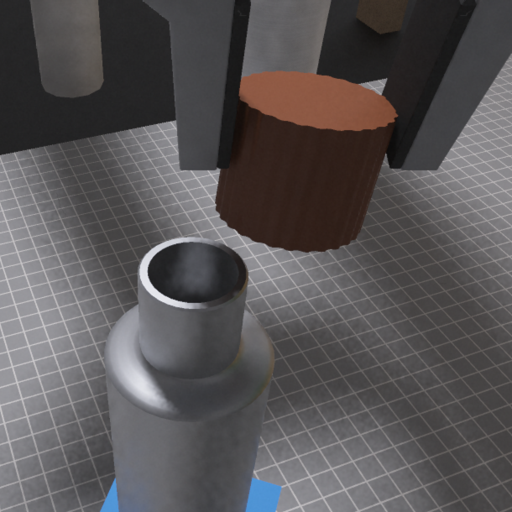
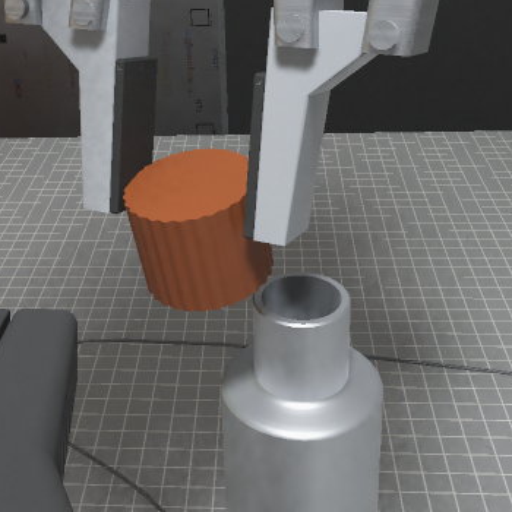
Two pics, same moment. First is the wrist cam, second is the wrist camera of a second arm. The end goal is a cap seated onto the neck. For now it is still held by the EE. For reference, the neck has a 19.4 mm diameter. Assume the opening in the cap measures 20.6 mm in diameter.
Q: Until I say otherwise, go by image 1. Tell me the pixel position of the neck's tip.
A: (192, 271)
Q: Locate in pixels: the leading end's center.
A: (287, 212)
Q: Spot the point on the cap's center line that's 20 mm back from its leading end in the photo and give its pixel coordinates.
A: (314, 99)
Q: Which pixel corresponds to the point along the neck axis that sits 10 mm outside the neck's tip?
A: (195, 225)
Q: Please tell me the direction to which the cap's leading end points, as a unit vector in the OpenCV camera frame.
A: [-0.09, 0.78, 0.62]
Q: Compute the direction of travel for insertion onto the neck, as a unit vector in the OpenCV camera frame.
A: [0.00, 0.69, 0.72]
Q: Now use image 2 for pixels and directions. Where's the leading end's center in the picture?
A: (209, 269)
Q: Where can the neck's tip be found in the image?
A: (301, 296)
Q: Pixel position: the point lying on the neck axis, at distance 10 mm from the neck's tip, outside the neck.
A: (301, 253)
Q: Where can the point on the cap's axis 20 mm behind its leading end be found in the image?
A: (189, 183)
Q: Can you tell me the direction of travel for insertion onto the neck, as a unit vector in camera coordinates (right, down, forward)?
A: [0.05, 0.91, 0.40]
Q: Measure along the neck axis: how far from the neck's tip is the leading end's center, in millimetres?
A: 7.0 mm
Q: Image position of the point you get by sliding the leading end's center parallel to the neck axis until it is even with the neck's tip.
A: (211, 299)
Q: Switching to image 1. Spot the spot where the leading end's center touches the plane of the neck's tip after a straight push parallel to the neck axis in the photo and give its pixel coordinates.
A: (281, 244)
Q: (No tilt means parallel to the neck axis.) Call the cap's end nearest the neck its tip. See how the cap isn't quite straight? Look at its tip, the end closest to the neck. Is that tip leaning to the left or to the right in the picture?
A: Left
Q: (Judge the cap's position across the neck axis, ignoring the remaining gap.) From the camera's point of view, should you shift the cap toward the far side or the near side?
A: The near side
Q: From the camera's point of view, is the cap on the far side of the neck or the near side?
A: The far side
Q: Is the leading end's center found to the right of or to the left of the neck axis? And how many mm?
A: Right, 15.1 mm
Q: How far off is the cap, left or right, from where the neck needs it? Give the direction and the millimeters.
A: 15.1 mm right
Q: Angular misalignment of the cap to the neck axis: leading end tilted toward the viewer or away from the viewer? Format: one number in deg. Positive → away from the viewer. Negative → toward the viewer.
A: -9
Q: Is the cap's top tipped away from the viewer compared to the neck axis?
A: Yes
